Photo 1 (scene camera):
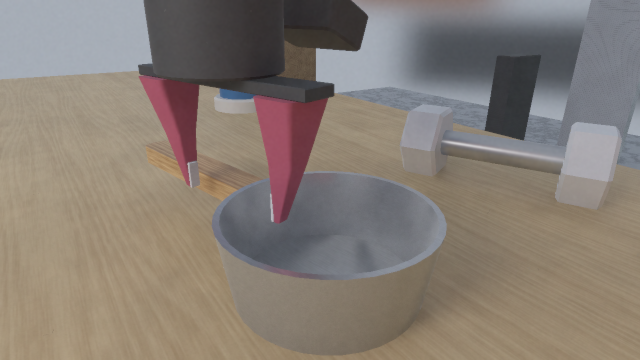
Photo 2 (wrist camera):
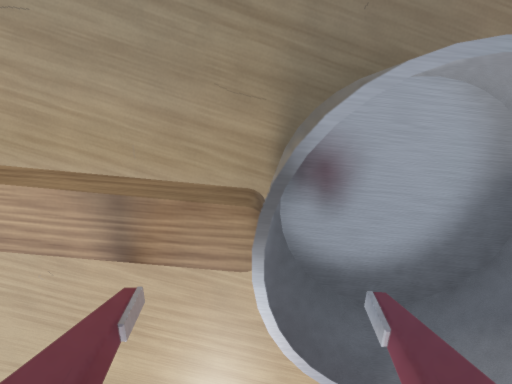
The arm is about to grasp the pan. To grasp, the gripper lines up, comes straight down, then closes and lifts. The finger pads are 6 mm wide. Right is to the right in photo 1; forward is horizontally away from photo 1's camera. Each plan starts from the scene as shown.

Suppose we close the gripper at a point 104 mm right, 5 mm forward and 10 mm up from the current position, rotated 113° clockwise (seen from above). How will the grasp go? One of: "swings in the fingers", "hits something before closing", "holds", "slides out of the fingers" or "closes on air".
closes on air

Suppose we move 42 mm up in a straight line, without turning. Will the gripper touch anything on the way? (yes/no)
no

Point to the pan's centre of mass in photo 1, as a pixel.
(311, 248)
